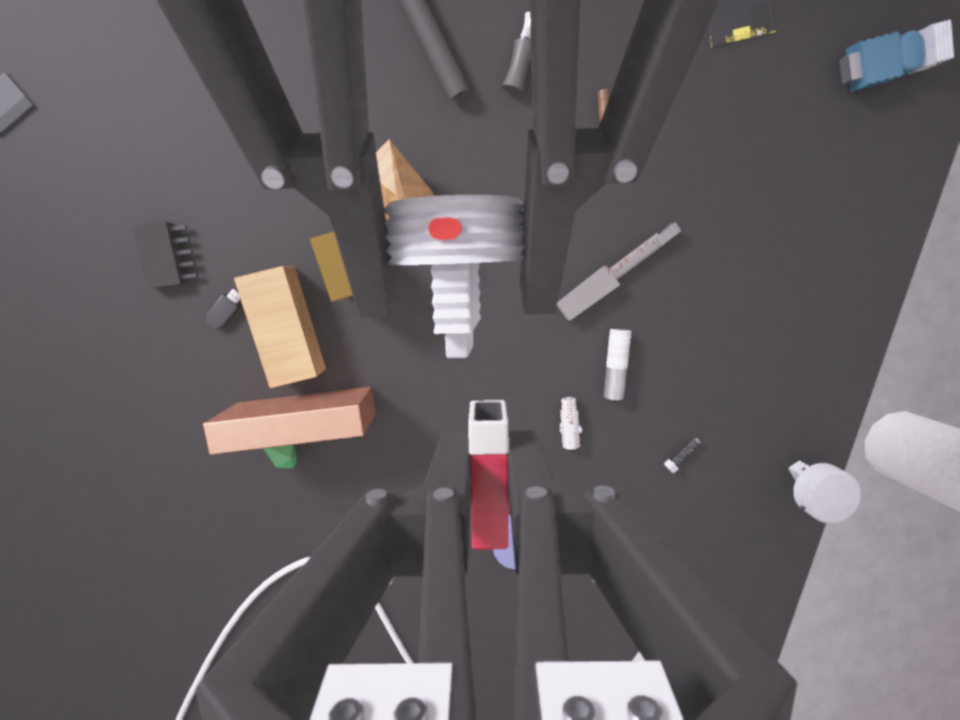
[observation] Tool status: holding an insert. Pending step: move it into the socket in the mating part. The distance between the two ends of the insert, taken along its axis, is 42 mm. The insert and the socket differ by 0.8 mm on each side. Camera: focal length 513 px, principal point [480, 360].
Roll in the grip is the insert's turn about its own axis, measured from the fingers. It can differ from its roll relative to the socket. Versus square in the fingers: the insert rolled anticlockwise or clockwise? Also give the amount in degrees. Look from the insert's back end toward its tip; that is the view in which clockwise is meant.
Clockwise, 6°
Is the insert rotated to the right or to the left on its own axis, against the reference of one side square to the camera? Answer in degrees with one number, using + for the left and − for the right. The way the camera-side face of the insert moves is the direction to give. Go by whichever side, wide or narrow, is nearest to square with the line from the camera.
7
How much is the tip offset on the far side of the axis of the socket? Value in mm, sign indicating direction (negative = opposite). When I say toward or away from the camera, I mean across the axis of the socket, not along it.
3.6
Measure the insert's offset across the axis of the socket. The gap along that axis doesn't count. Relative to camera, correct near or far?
Near
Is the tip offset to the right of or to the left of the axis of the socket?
Left
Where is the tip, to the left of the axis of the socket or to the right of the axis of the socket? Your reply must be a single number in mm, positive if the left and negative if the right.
7.7
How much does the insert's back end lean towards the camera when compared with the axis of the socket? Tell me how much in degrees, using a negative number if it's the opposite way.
0
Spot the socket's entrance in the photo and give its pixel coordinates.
[488, 410]
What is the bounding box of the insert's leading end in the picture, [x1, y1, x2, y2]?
[447, 346, 472, 357]
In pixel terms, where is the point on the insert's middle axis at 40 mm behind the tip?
[454, 209]
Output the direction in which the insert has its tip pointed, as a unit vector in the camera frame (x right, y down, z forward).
[0.03, 0.98, 0.21]
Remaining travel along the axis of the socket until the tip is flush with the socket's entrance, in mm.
17.0 mm
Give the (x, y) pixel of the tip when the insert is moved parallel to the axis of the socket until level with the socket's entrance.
[462, 407]
